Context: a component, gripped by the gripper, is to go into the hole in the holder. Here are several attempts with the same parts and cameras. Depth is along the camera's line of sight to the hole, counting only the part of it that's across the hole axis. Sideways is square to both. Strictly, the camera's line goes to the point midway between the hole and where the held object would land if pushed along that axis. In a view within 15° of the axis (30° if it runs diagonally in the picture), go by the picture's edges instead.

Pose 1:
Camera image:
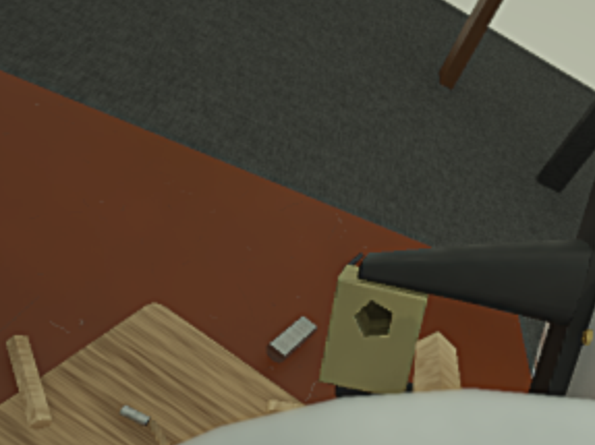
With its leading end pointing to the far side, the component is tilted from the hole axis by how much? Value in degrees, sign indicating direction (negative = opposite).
0.0
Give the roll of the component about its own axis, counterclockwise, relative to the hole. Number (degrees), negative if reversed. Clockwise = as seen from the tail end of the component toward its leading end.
-14.5
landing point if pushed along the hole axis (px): [434, 327]

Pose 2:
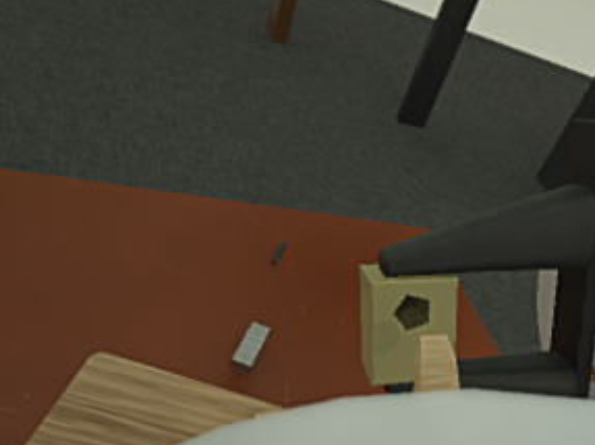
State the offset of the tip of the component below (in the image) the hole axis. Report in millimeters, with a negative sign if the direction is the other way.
2.5
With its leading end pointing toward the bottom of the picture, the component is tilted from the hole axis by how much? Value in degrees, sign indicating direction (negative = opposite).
3.3
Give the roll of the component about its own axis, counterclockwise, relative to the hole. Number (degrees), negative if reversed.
22.9
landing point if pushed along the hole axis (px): [414, 320]

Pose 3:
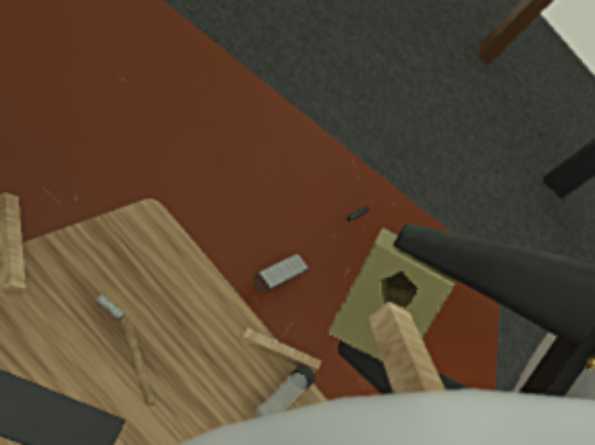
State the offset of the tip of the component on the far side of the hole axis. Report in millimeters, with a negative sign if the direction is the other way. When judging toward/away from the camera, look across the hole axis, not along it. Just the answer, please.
-0.4
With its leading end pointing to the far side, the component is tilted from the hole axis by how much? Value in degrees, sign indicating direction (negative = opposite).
-5.1
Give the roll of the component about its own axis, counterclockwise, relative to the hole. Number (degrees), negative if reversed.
12.3
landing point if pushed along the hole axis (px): [397, 289]

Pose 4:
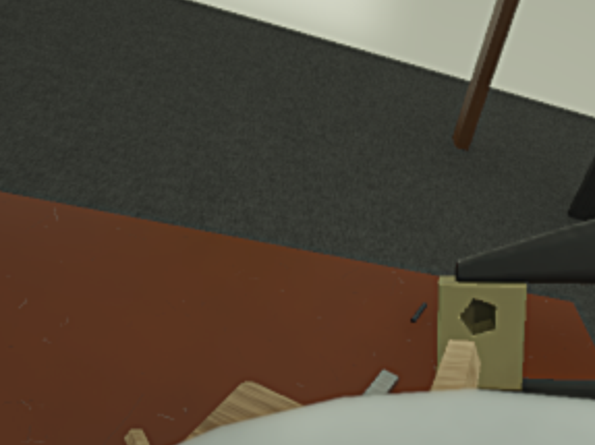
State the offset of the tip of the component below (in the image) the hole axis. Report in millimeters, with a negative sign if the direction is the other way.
5.7
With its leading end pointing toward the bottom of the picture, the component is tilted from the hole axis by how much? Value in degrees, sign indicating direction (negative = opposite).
-4.0
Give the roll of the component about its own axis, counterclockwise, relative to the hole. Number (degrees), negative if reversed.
17.3
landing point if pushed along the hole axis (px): [460, 335]

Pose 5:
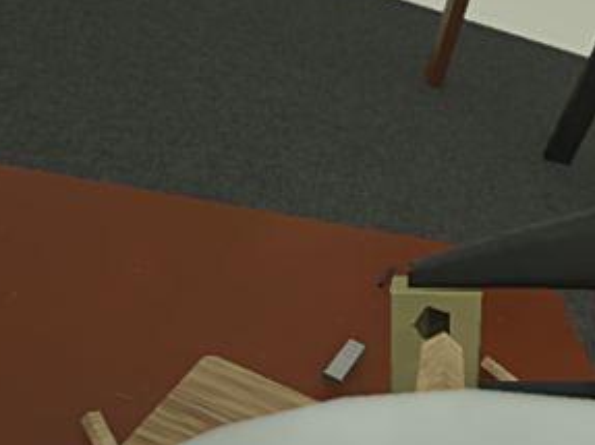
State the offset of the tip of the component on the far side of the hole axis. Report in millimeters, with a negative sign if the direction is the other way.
1.5
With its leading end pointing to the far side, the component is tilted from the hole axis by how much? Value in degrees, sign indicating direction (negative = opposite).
-0.1
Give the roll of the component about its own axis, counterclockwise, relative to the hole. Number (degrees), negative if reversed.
-25.4
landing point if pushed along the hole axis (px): [440, 330]

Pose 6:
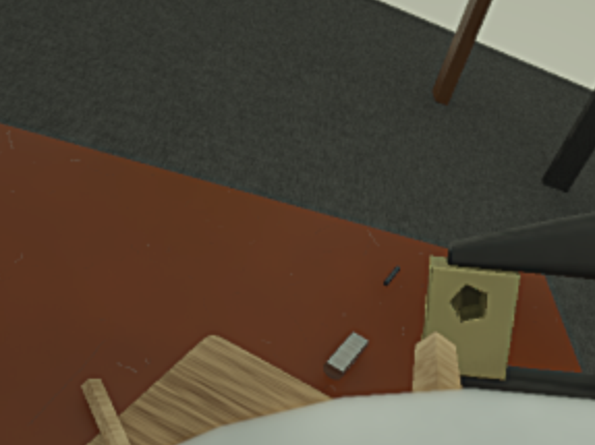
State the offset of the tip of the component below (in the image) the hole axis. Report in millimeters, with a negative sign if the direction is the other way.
7.0
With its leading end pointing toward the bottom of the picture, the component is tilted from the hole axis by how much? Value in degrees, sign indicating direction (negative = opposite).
-1.7
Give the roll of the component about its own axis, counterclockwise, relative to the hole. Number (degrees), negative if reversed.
-13.3
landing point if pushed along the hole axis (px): [434, 326]

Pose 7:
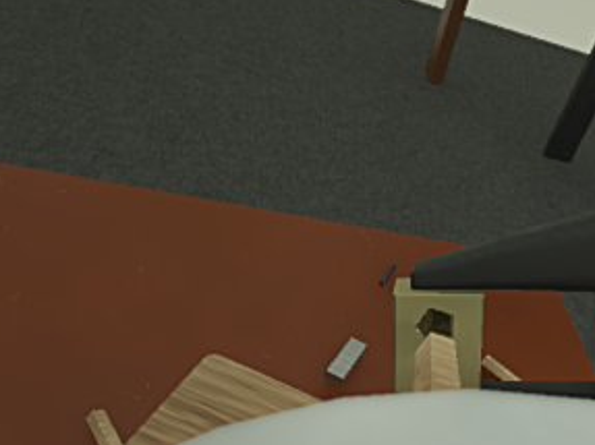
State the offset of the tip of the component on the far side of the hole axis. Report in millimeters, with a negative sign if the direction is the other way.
0.0
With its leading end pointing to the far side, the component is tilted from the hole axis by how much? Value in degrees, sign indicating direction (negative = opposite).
0.0
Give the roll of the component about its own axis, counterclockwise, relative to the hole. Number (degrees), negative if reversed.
0.0
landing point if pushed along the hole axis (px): [435, 326]

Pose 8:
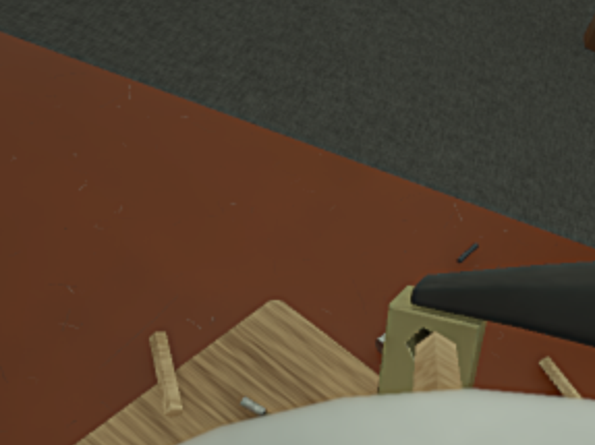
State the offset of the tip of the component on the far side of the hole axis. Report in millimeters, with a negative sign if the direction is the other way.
-6.3
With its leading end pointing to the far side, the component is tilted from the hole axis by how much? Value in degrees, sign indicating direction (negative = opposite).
9.2
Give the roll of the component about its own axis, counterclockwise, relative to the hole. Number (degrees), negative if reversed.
-5.9
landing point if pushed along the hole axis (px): [445, 335]
